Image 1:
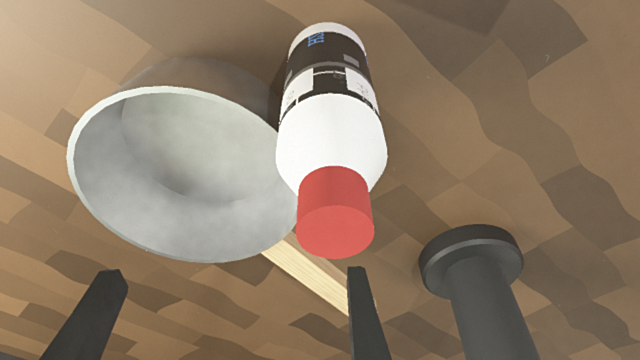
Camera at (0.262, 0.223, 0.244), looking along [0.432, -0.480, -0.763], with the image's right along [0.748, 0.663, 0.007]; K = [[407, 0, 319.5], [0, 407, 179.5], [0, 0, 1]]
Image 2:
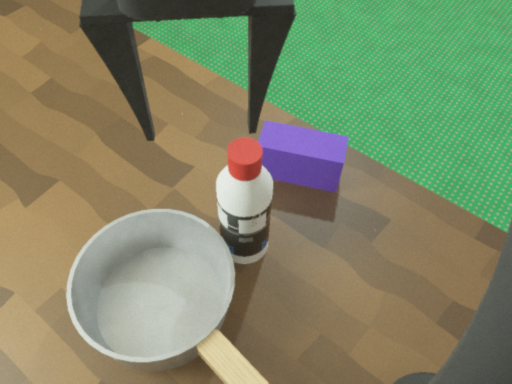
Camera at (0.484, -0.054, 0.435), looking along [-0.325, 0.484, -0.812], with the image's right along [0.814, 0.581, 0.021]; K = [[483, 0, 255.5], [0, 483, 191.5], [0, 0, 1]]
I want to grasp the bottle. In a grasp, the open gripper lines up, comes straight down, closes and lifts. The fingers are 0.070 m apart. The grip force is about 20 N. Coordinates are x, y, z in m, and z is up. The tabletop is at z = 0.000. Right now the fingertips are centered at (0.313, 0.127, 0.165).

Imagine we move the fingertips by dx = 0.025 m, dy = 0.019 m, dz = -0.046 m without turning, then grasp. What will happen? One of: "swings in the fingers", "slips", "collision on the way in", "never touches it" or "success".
success

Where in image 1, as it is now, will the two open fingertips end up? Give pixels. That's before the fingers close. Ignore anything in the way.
(245, 187) and (418, 185)

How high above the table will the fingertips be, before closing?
0.120 m

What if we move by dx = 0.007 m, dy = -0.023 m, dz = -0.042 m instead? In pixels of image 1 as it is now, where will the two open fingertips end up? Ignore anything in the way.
(152, 228) and (316, 226)

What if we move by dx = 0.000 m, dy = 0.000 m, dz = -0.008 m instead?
(132, 258) and (345, 255)
